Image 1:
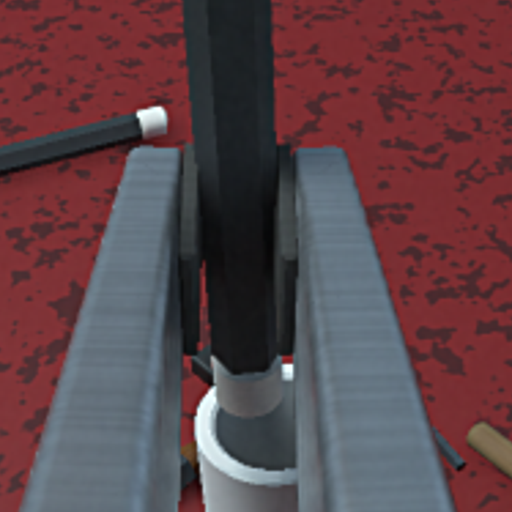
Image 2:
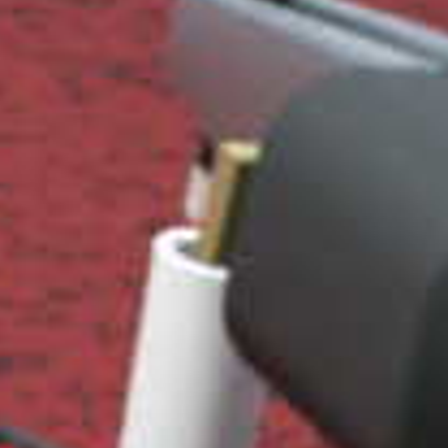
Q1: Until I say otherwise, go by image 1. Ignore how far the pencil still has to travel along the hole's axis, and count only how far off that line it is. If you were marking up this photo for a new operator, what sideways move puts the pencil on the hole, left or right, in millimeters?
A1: Right, 3.4 mm
